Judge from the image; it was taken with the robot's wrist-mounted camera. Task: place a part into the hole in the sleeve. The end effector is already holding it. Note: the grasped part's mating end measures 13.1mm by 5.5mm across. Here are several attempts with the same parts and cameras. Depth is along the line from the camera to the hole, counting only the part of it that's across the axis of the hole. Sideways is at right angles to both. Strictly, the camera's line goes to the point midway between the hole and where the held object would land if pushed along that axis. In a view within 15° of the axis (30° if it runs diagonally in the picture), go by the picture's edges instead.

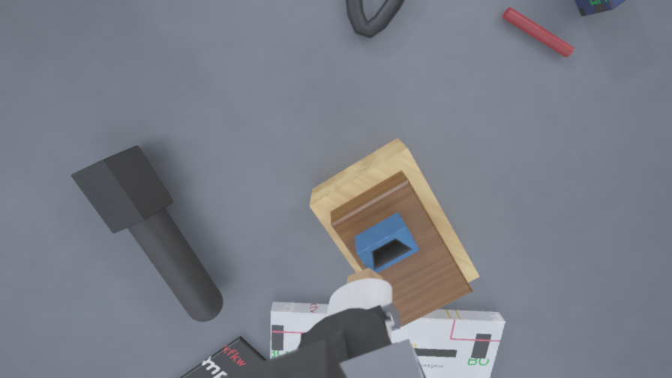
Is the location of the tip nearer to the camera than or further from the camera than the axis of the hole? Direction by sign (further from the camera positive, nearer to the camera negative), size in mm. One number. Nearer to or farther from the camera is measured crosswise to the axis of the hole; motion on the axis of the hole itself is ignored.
7

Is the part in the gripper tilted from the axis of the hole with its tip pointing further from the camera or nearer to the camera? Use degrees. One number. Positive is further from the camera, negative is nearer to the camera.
-4

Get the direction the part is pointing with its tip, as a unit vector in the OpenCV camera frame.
[0.15, -0.42, 0.90]

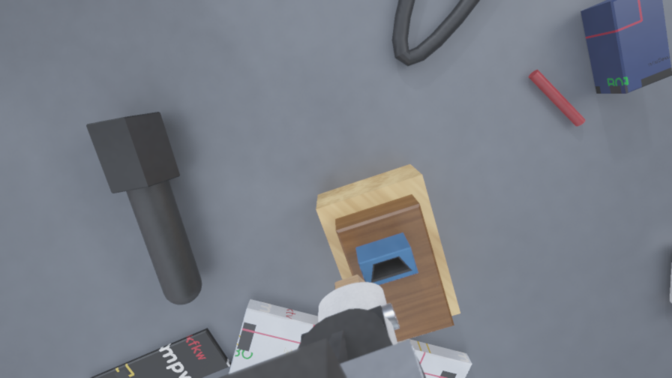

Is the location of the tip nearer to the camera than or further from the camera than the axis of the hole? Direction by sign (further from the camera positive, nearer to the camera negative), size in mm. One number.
3

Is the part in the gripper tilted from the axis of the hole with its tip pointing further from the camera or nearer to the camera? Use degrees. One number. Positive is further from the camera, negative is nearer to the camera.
-3

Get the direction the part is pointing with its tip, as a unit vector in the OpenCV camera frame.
[-0.04, -0.31, 0.95]

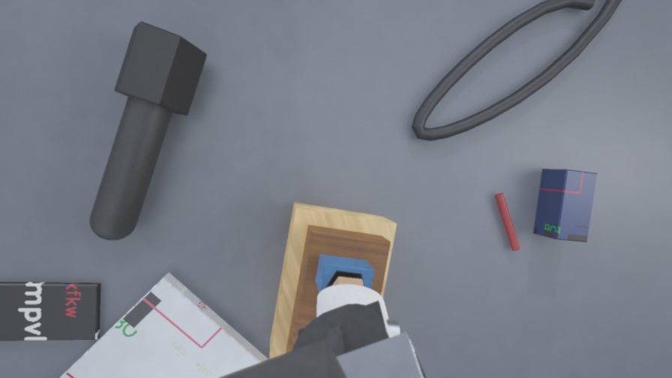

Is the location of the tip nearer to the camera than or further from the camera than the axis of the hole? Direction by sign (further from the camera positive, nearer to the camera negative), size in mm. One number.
0

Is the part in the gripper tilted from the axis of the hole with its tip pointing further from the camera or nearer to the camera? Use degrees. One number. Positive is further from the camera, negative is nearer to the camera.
-9

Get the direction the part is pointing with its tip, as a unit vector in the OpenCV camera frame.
[-0.04, -0.31, 0.95]

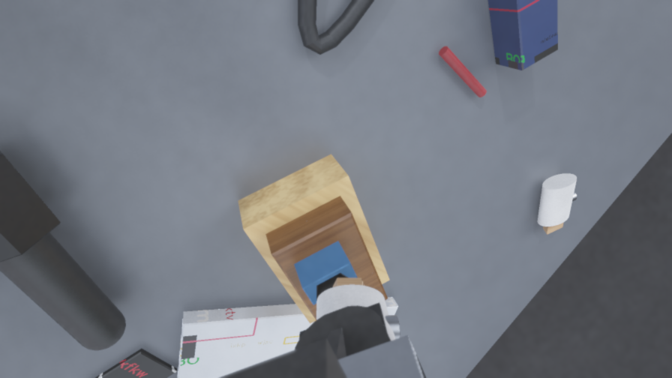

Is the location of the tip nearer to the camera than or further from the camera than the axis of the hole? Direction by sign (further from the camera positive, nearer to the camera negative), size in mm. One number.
0

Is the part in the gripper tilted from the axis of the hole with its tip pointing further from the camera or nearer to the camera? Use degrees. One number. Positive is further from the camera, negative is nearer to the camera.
17

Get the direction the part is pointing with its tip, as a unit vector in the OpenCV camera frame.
[-0.04, -0.31, 0.95]

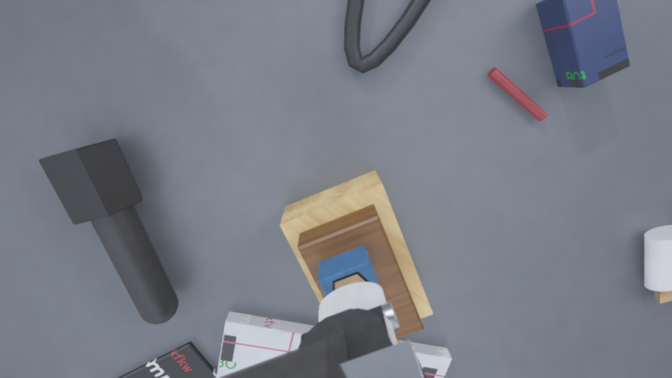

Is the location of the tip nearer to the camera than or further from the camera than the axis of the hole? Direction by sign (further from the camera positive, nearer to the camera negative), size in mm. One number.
0

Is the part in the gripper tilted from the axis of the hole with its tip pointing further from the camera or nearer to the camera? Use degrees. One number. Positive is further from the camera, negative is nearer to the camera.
0

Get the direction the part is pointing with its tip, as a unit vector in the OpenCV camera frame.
[-0.04, -0.31, 0.95]

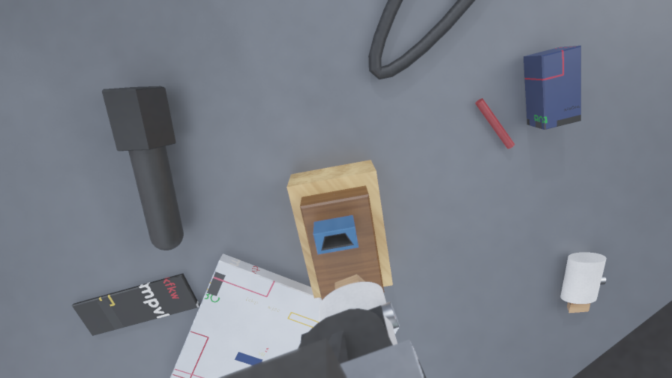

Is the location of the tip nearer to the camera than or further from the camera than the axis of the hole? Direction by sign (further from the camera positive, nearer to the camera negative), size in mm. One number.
-1

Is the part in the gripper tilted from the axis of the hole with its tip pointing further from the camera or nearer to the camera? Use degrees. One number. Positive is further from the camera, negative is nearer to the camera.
2

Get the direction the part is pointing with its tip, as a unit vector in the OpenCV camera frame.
[-0.04, -0.31, 0.95]

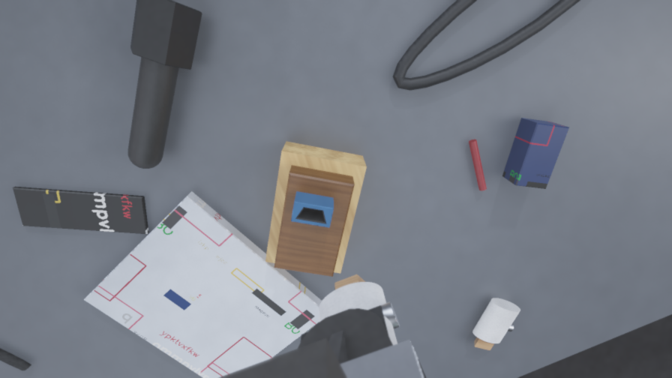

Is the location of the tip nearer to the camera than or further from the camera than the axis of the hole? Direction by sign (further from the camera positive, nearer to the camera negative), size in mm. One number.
4

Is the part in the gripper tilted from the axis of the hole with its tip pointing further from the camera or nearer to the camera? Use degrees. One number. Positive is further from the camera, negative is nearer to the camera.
3

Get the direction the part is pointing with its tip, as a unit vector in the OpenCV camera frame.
[-0.04, -0.31, 0.95]

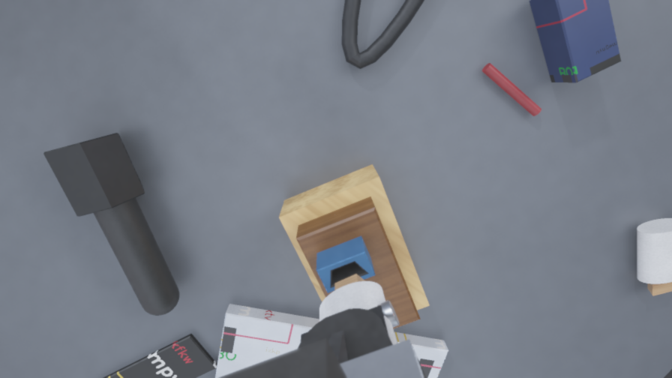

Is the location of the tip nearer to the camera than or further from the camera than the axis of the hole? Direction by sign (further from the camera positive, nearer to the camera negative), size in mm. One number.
2

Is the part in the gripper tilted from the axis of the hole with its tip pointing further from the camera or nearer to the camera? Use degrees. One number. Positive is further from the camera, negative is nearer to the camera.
0

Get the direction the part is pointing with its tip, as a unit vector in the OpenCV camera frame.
[-0.04, -0.31, 0.95]
